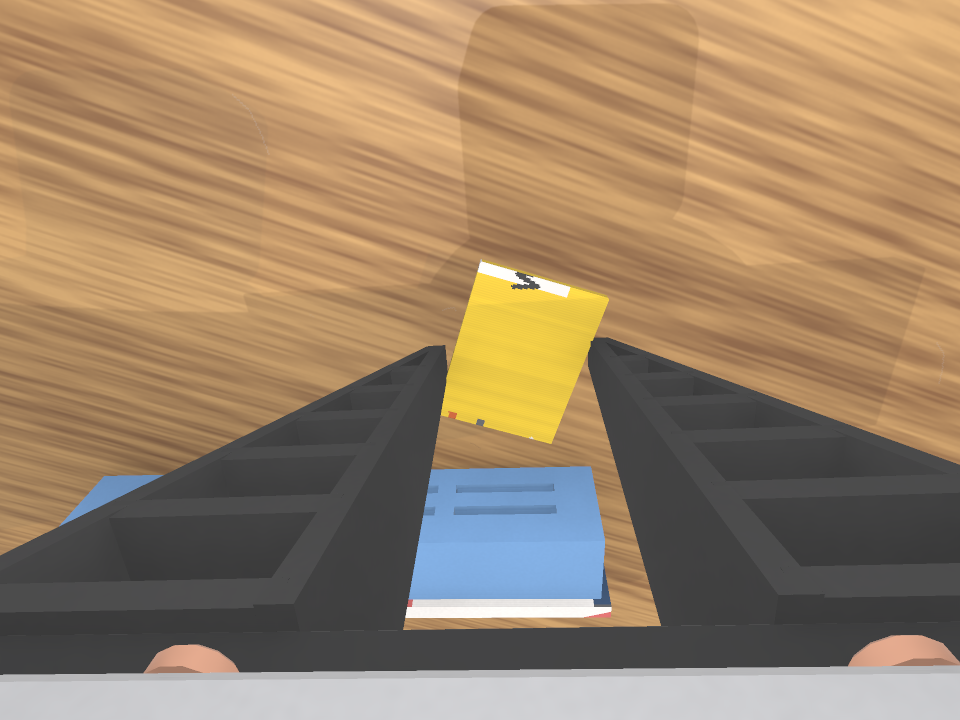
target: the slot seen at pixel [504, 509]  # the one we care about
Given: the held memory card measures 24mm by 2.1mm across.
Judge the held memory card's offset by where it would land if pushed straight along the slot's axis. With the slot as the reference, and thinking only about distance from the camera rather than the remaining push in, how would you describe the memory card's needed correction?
Further from the camera
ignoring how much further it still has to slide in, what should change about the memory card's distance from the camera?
make it farther
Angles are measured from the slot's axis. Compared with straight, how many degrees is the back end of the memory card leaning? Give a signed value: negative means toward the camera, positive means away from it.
+6°
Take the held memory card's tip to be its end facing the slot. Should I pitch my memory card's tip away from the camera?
Yes.
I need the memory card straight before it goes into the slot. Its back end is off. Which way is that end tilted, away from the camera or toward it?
Away from the camera.
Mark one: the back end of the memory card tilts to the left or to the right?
right
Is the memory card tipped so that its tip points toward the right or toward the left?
Its tip points toward the left.
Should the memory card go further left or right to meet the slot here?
right
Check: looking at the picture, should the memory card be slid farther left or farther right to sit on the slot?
Farther right
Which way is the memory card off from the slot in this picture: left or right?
left
